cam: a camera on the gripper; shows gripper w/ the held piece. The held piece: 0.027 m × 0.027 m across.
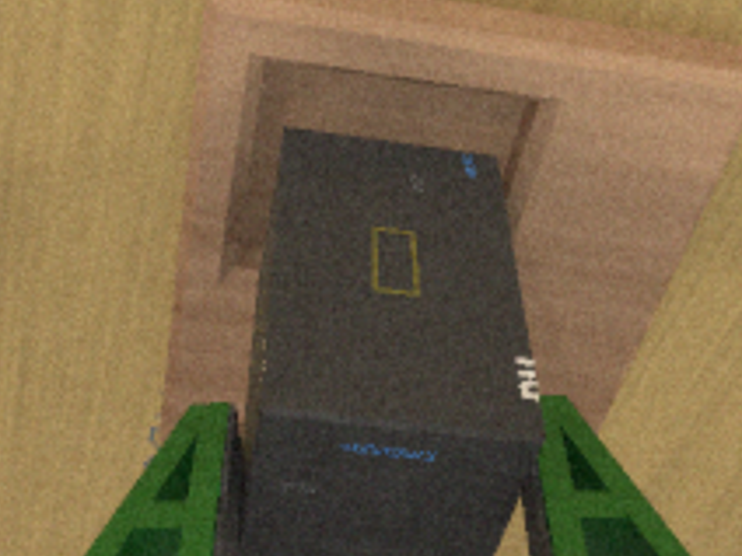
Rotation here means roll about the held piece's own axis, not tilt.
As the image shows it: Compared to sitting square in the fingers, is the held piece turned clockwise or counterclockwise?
Clockwise
